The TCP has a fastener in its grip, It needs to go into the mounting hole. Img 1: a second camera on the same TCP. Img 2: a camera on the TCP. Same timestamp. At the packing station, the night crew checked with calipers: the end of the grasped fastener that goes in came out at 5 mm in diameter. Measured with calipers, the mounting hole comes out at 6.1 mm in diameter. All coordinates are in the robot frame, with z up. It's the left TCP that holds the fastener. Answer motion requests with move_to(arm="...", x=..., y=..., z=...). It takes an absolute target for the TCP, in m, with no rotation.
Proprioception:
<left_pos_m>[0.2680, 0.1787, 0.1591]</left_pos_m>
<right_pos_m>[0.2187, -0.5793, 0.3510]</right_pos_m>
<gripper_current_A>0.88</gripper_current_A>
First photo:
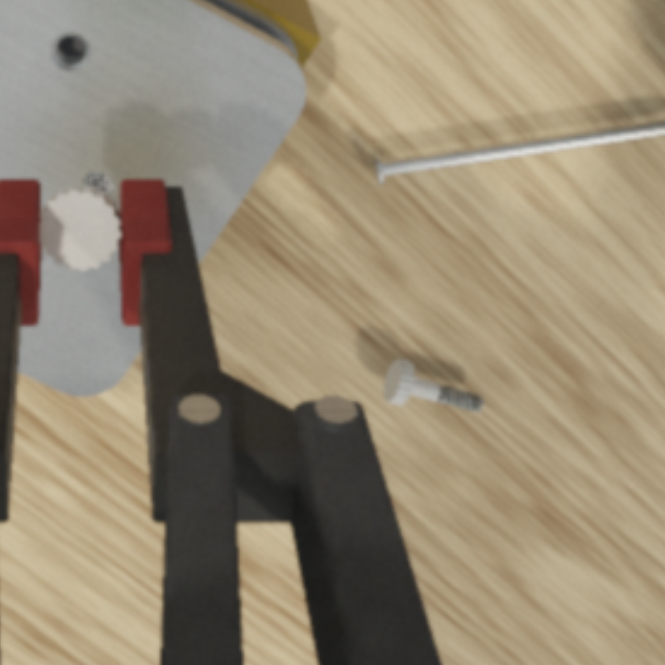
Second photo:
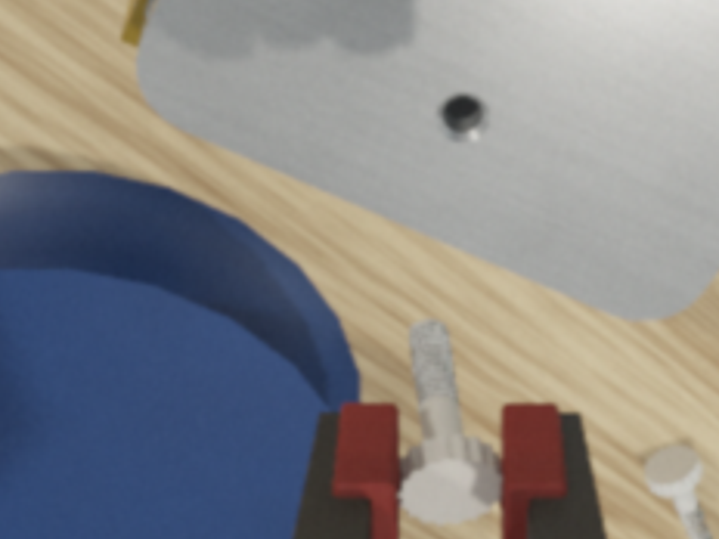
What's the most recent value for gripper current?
0.88 A
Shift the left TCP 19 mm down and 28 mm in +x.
move_to(arm="left", x=0.2960, y=0.1787, z=0.1401)
